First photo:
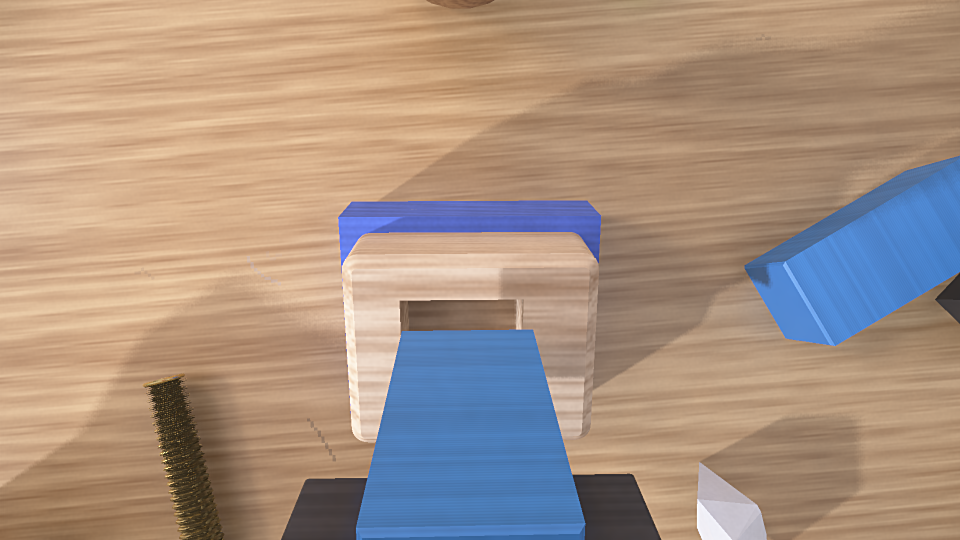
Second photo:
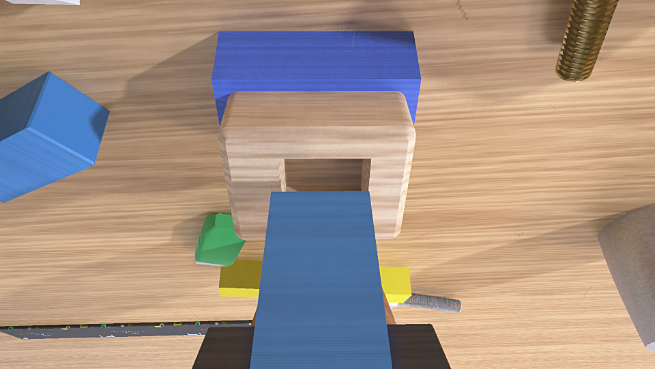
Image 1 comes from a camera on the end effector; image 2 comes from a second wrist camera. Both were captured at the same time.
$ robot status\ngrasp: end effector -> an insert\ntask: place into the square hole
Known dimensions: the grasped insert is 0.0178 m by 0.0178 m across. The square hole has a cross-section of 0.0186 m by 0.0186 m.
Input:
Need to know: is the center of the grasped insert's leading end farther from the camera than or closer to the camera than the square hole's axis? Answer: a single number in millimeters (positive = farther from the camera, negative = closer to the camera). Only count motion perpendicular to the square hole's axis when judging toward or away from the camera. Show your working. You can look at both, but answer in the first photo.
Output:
The first photo: leading end at (468, 387), square hole at (462, 357)
The second photo: leading end at (320, 223), square hole at (324, 193)
Let g be the gap along the axis, d the offset away from the first photo's camera, and s the offset to the right in the first photo
s ≈ 0.9 mm
In the first photo it looks 4.3 mm out along the axis: 0.41 g + 0.91 d - 0.01 s = 4.3
In the second photo it looks 5.9 mm out along the axis: 0.67 g - 0.74 d - 0.02 s = 5.9
Solving: g = 9.4 mm, d = 0.5 mm
Final answer: 0.5

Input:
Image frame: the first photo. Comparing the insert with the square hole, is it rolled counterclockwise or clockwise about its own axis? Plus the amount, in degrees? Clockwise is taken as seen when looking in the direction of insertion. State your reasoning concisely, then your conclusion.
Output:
Across its leading end, its midline runs from (408, 388) to (527, 386)
Matched to the square hole, that would run from (408, 388) to (527, 387)
So it's rolled about 0°
Final answer: 0°

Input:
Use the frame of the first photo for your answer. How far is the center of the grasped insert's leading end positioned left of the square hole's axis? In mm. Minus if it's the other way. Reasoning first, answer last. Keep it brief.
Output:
Leading end at (468, 387), square hole at (462, 357)
Gap along the axis ≈ 9.4 mm
Pushed straight in, it lands at (468, 359)
Its miss has a component of 5.9 px right
Scale that way ≈ 6.5 px/mm
Offset = 5.9 / 6.5 = 0.9 mm
Final answer: -0.9

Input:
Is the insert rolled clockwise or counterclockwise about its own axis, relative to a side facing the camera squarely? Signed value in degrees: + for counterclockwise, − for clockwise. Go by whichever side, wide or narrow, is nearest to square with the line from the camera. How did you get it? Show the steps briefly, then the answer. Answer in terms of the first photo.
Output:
Across its leading end, its midline runs from (408, 388) to (527, 386)
Square to the camera, that would run from (408, 389) to (527, 386)
So it's rolled about 0°
Final answer: 0
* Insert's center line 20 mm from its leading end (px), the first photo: (469, 470)
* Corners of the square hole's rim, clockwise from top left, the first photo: (399, 300), (523, 299), (521, 410), (403, 411)
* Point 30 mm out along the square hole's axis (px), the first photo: (460, 470)
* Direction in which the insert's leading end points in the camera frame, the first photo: [-0.02, -0.29, 0.96]
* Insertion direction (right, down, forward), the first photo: [-0.02, -0.29, 0.96]
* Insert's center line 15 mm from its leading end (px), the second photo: (320, 287)
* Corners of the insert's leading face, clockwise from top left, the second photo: (274, 191), (366, 191), (361, 252), (280, 252)
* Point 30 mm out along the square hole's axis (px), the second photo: (327, 318)
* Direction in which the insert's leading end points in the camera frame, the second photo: [-0.02, -0.65, 0.76]
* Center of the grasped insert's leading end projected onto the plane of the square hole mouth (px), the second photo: (320, 191)

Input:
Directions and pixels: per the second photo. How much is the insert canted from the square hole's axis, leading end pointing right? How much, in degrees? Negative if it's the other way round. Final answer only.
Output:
0
